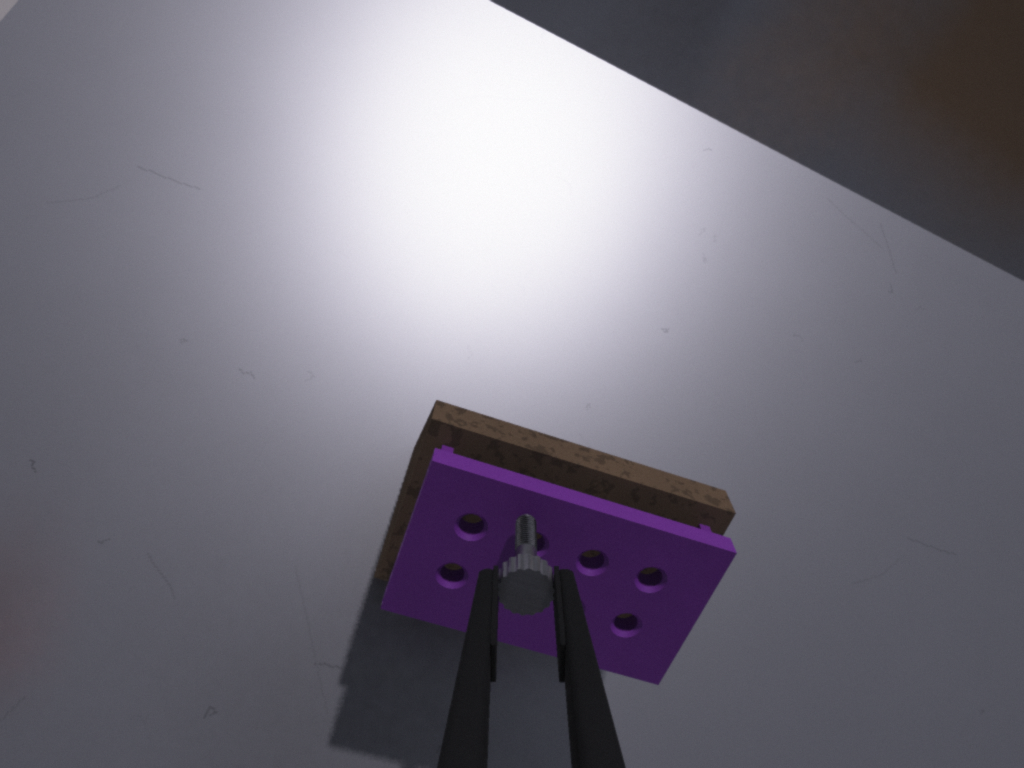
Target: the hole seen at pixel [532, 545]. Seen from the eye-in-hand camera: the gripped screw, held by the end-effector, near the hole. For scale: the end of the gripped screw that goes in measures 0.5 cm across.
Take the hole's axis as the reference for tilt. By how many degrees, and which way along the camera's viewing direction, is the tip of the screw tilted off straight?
2° away from the camera
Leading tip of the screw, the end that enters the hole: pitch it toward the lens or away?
Toward the lens
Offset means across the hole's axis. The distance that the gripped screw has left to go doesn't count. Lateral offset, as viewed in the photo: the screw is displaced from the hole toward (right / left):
Left
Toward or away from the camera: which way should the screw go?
Away from the camera
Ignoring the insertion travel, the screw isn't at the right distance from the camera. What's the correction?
Move it farther from the camera.
